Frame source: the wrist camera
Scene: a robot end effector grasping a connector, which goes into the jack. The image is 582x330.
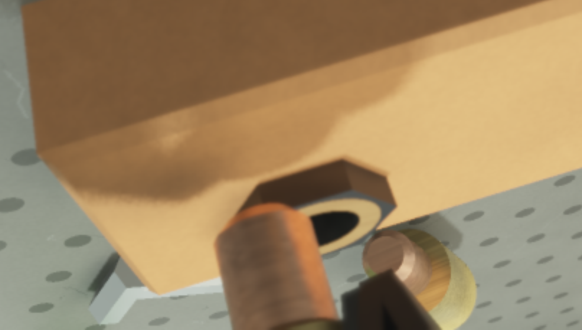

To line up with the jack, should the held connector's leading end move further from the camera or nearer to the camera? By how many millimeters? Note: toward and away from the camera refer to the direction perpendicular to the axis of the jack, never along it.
14 mm further
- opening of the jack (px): [316, 231]
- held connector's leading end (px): [258, 220]
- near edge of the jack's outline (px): [313, 214]
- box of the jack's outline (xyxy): [273, 209, 360, 251]
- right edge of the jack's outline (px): [360, 218]
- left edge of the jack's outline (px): [273, 243]
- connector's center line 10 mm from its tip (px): [283, 314]
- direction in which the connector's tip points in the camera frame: [-0.24, -0.76, 0.61]
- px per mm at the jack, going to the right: 8.4
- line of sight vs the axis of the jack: 69 degrees
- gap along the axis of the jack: 3 mm
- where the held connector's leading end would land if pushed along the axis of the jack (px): [252, 199]
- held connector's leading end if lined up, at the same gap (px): [322, 251]
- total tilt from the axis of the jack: 1 degree
